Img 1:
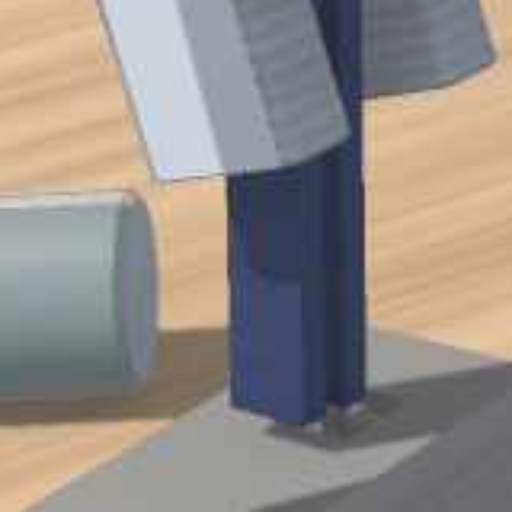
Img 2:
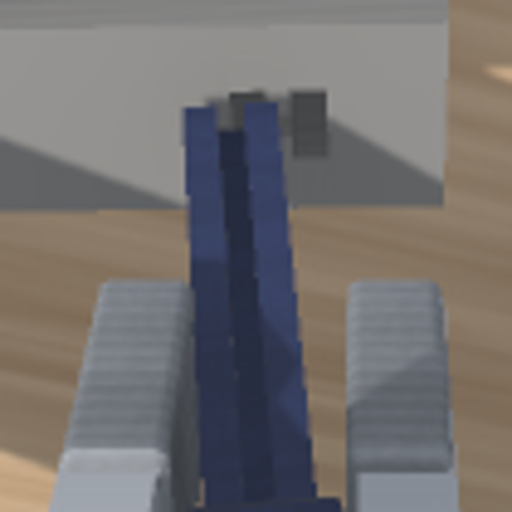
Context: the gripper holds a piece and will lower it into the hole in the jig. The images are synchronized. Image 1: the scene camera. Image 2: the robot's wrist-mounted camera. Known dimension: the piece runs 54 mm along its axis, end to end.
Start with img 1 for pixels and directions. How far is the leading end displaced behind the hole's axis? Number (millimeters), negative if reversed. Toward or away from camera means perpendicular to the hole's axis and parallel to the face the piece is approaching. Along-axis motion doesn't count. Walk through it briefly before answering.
Img 1: leading end at (299, 404), hole at (340, 410)
Img 2: leading end at (232, 136), hole at (280, 126)
Let g be the gap along the axis, d the offset away from img 1's camera, and s the offset to the right in img 1
s ≈ -3.1 mm
In img 1 it looks 0.8 mm out along the axis: 0.91 g + 0.42 d = 0.8
In img 2 it looks 1.0 mm out along the axis: 0.7 g - 0.53 d + 0.49 s = 1.0
Solving: g = 1.9 mm, d = -2.2 mm
Final answer: -2.2
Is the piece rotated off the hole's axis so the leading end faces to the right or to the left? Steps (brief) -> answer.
Leading end at (299, 404)
10 mm back along its center line: (296, 278)
If it were straight, that would be at (287, 283)
The difference has a component of 9.3 px to the right
At about 13.3 px/mm, that's 9.3 / 13.3 = 0.7 mm
Its tail end leans asin(0.7 / 10) = 4° that way, so its leading end points to the left
Final answer: Left
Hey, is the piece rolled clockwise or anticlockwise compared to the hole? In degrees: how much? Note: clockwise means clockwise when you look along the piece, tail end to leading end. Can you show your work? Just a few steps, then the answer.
Across its leading end, its midline runs from (263, 394) to (335, 414)
Matched to the hole, that would run from (262, 394) to (336, 414)
So it's rolled about 1° clockwise
Final answer: Clockwise, 1°
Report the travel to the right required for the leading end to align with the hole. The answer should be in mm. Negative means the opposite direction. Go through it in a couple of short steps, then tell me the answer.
Leading end at (299, 404), hole at (340, 410)
Gap along the axis ≈ 1.9 mm
Pushed straight in, it lands at (301, 427)
Its miss has a component of 40.3 px to the left
Scale that way ≈ 13.12 px/mm
Offset = 40.3 / 13.12 = 3.1 mm
Final answer: 3.1
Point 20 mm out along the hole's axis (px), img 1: (318, 168)
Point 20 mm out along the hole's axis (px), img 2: (271, 318)
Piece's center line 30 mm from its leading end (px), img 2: (255, 445)
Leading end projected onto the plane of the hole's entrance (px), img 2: (233, 119)
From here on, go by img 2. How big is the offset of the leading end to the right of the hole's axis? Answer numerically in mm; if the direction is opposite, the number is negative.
-3.8
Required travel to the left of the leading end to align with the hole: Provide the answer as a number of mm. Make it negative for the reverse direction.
-3.8
